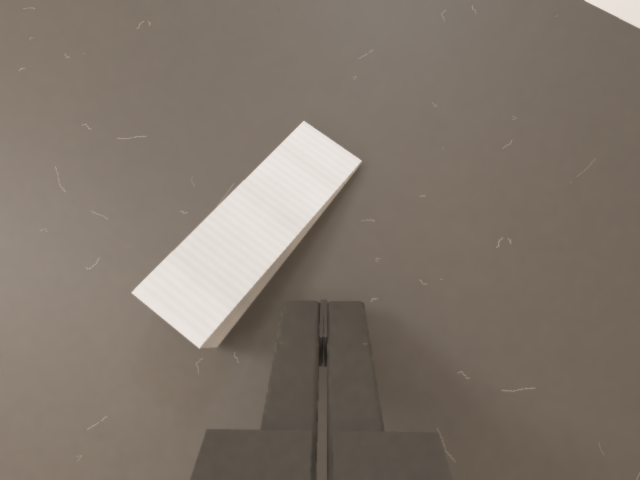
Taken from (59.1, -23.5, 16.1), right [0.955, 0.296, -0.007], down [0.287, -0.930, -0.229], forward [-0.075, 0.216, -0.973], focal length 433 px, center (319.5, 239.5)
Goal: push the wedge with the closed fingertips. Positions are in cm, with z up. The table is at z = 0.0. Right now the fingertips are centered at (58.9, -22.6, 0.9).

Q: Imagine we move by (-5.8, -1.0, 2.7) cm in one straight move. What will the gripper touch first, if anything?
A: The wedge

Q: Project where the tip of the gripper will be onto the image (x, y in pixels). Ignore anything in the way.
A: (121, 279)

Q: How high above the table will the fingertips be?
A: 3.6 cm

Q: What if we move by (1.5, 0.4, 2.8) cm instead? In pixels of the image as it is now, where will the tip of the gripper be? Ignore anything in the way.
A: (376, 310)
